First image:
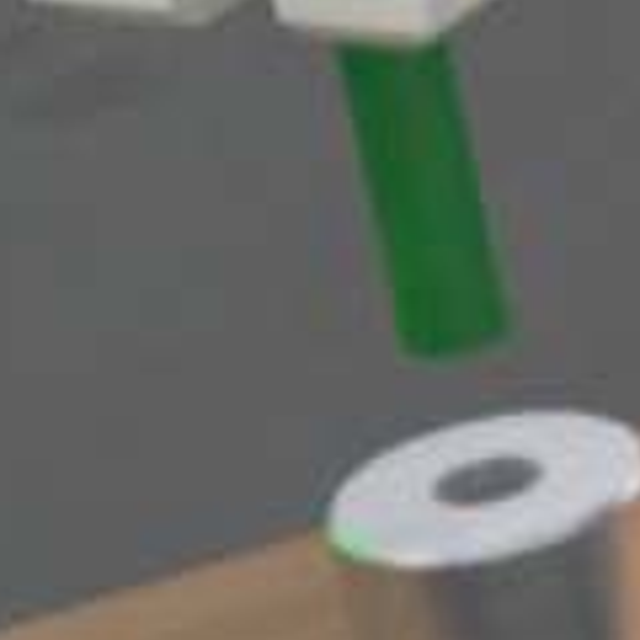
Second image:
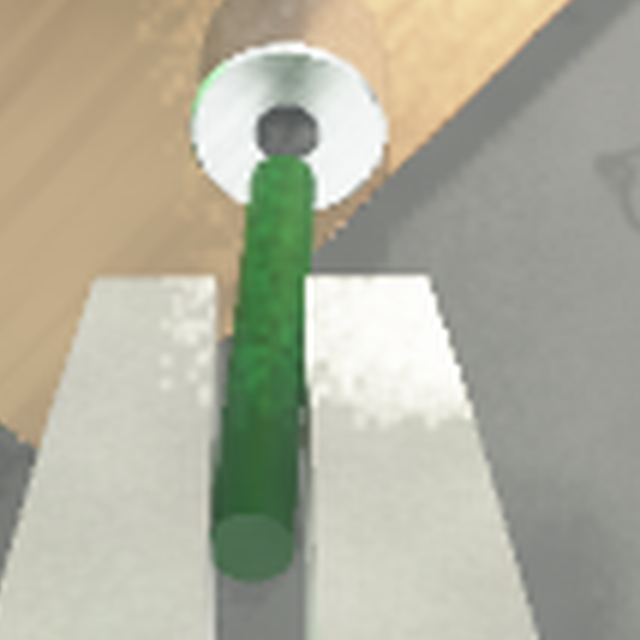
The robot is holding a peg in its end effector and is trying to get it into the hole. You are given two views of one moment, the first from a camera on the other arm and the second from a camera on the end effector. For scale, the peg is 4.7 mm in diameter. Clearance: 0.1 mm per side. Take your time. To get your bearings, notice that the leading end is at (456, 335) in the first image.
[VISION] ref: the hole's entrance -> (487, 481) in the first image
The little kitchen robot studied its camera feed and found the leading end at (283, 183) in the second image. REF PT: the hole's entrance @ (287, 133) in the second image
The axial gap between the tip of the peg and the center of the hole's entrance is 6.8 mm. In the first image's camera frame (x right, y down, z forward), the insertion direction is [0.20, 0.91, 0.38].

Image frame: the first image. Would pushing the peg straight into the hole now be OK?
Yes. It's lined up and straight, so guide it straight in.
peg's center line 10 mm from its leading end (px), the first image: (408, 116)
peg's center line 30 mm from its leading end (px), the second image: (257, 471)
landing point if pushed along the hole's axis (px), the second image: (287, 133)
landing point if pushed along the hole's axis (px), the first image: (488, 480)

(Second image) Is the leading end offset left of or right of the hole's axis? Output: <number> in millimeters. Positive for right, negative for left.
0.0
